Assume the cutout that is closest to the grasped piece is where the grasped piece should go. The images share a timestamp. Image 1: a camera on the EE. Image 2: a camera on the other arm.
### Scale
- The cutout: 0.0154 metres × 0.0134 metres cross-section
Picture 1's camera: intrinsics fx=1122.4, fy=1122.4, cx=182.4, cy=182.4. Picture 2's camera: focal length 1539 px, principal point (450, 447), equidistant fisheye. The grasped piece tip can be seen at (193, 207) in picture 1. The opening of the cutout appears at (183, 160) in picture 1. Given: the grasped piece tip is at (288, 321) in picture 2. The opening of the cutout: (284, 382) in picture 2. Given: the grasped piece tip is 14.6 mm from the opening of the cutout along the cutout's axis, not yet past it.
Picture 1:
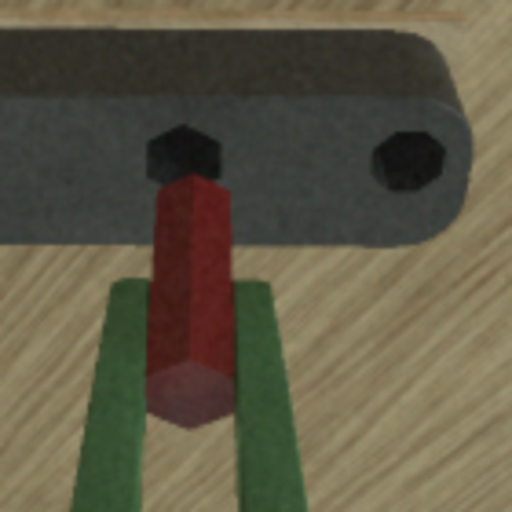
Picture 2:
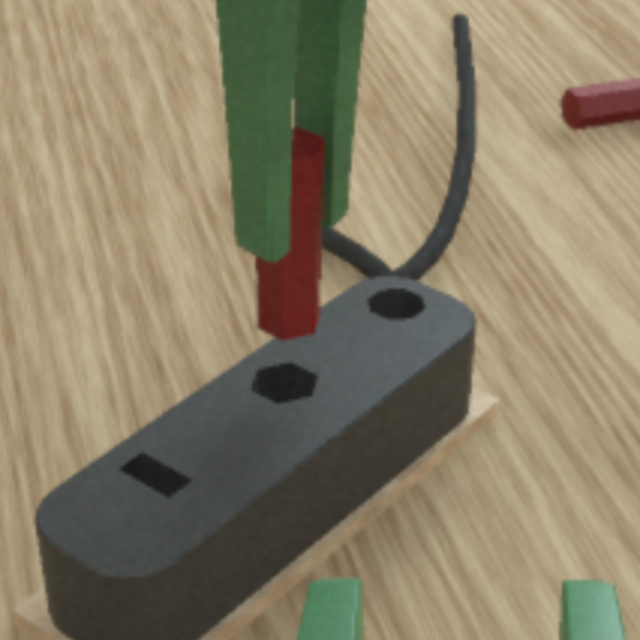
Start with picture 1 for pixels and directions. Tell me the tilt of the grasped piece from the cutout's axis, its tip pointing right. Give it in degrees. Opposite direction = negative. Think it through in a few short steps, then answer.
Tip at (193, 207)
30 mm back along its center line: (190, 333)
If it were straight, that would be at (192, 330)
The difference has a component of 1.9 px left
At about 6.85 px/mm, that's 1.9 / 6.85 = 0.3 mm
Its back end leans asin(0.3 / 30) = 1° that way, so its tip points right
Answer: +1

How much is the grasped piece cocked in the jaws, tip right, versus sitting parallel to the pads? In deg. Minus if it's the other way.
+1

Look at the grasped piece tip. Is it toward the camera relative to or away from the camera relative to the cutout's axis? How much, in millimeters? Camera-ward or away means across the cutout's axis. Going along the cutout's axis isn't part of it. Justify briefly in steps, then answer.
Picture 1: tip at (193, 207), cutout at (183, 160)
Picture 2: tip at (288, 321), cutout at (284, 382)
Let g be the gap along the axis, d the offset away from picture 1's camera, and s the offset to the right in picture 1
s ≈ 1.8 mm
In picture 1 it looks 7.9 mm out along the axis: 0.56 g + 0.83 d - 0.01 s = 7.9
In picture 2 it looks 12.8 mm out along the axis: 0.81 g - 0.38 d + 0.45 s = 12.8
Solving: g = 14.6 mm, d = -0.3 mm
Answer: Toward, 0.3 mm
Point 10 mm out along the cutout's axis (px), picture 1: (182, 193)
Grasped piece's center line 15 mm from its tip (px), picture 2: (288, 261)
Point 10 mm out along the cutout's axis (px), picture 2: (284, 344)
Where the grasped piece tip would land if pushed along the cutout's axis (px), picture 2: (288, 378)
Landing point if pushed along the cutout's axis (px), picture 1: (193, 158)
